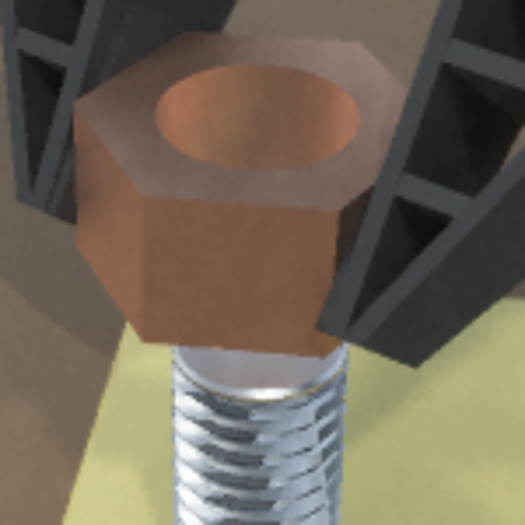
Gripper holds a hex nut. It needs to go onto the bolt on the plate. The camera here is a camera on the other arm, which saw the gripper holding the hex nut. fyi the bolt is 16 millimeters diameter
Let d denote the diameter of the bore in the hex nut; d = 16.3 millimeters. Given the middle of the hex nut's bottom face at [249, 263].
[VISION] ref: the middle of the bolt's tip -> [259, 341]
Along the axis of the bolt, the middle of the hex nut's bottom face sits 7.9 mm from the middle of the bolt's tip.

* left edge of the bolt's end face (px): [177, 341]
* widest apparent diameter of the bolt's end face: 166 px
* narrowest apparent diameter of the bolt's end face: 95 px

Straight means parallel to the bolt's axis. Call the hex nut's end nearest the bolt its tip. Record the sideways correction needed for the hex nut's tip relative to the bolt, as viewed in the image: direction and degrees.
Right, 1.8°

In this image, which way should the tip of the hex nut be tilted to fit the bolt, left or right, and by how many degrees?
Right, 1.8 degrees
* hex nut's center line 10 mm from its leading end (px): [255, 156]

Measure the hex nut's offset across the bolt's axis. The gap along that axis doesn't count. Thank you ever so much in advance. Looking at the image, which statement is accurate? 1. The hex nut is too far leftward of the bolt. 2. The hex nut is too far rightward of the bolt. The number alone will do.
1
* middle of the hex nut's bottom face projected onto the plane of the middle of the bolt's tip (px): [248, 342]
